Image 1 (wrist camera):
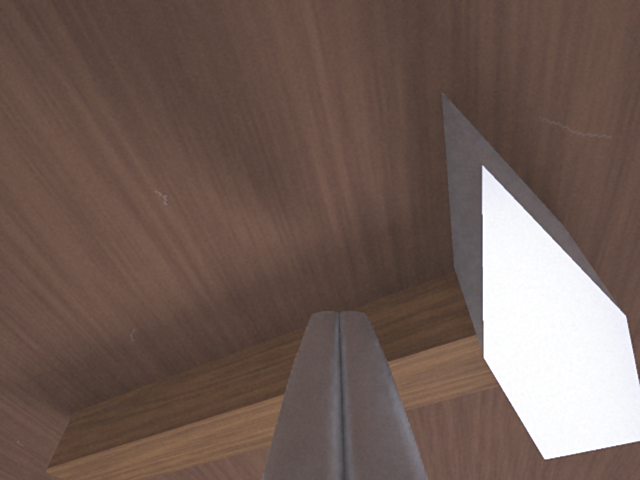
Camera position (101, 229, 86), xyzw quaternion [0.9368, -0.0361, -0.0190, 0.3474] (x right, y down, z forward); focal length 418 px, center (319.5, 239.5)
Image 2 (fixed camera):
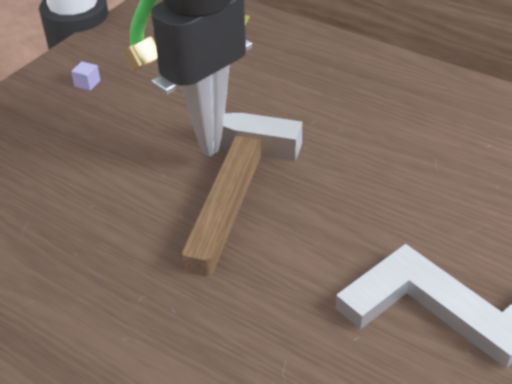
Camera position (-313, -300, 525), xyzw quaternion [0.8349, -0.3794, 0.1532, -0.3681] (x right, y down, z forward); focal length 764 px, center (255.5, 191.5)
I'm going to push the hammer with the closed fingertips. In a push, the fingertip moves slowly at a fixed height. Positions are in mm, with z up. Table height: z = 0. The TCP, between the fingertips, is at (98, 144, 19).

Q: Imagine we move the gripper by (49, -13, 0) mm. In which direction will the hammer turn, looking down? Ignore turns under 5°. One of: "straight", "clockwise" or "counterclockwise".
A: straight
